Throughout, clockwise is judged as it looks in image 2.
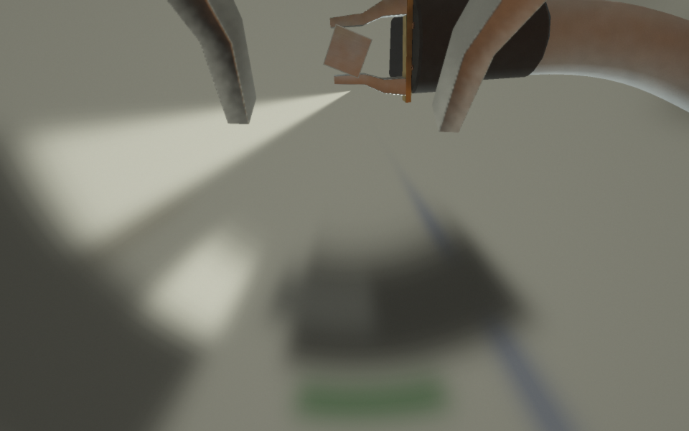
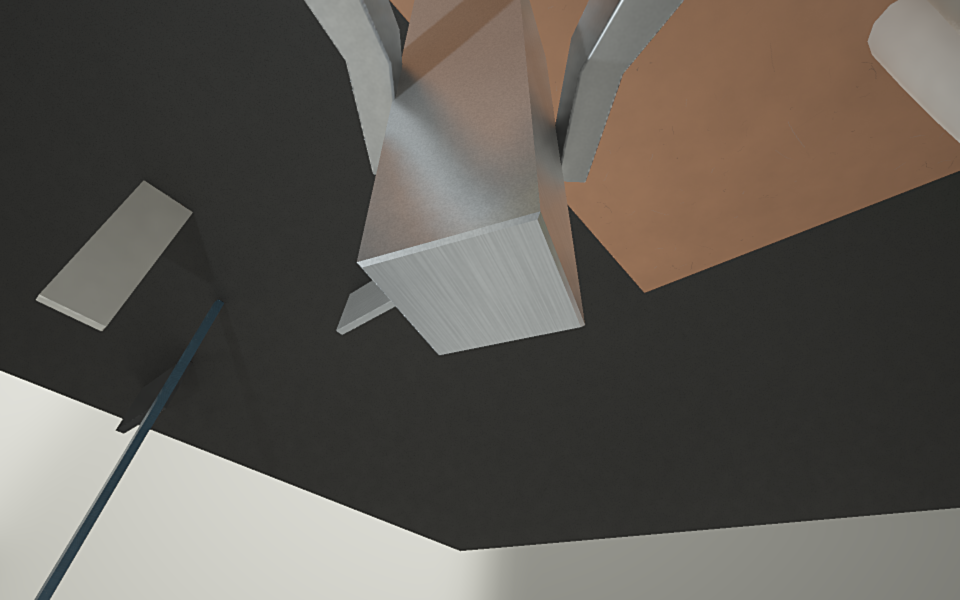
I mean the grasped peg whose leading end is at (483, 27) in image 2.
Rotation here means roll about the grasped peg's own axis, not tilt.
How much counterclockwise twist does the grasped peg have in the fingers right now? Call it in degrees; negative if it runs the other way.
24
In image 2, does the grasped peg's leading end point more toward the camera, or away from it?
away
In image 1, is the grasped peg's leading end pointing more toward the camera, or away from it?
toward
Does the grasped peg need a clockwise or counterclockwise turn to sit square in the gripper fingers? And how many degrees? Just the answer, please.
clockwise, 24°
